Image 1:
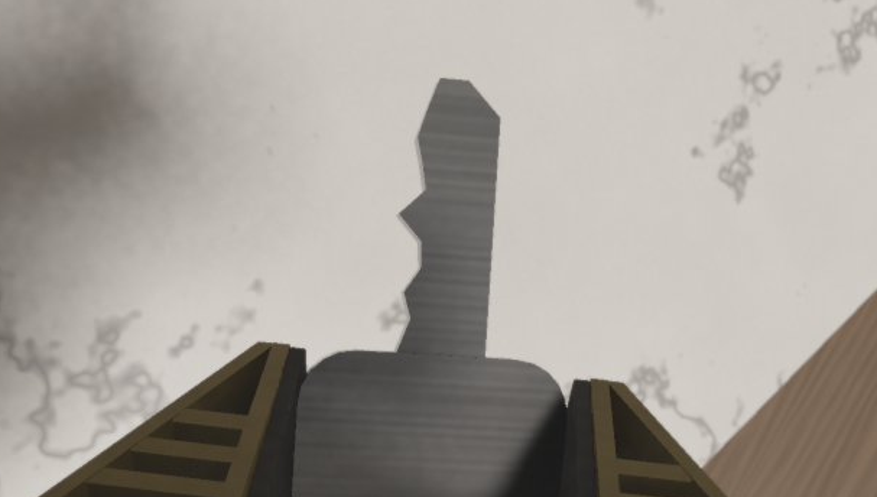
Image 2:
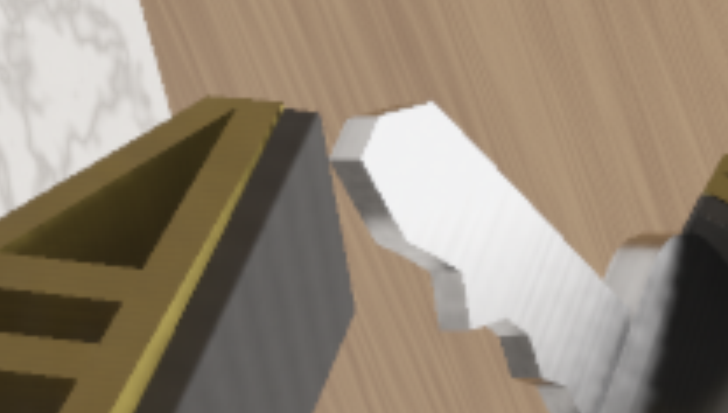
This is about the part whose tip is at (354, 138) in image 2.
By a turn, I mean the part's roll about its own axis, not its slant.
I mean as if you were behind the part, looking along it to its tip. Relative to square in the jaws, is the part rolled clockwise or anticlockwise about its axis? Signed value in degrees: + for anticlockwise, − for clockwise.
-10
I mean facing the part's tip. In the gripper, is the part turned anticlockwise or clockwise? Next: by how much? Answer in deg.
10° anticlockwise
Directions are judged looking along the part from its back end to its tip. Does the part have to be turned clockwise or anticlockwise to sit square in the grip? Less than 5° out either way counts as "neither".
anticlockwise
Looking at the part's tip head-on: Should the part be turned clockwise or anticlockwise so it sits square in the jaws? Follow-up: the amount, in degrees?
10° clockwise
